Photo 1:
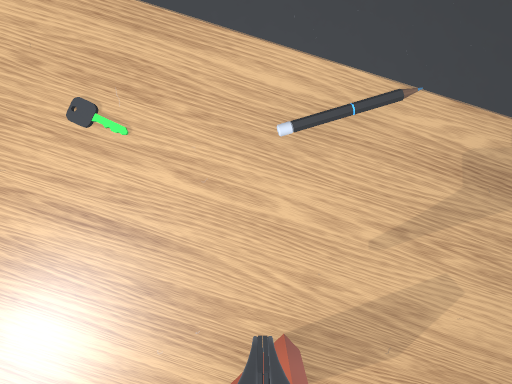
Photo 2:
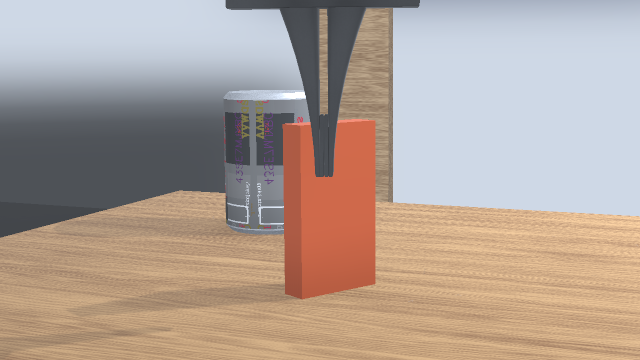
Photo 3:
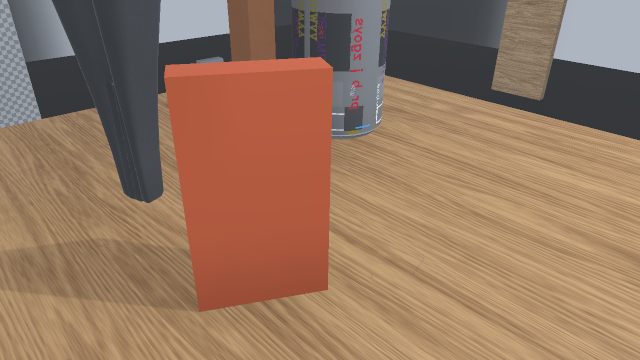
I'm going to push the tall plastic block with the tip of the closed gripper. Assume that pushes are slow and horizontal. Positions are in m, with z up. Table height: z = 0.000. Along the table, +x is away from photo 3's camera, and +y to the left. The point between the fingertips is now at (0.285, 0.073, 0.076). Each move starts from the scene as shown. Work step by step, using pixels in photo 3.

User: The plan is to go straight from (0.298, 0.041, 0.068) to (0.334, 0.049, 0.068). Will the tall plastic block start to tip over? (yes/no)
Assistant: Center of mass: (256, 191)
Path: (263, 197) to (253, 150)
The push is 0.068 m up, and the edge of the base is 0.008 m past the center of mass.
Tipping takes table friction over about 0.1, and most tables have more.
Answer: yes

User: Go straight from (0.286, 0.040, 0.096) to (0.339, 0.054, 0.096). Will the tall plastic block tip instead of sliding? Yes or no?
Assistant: Center of mass: (256, 191)
Path: (257, 127) to (236, 74)
The push is 0.096 m up, and the edge of the base is 0.009 m past the center of mass.
Tipping takes table friction over about 0.1, and most tables have more.
Answer: Yes
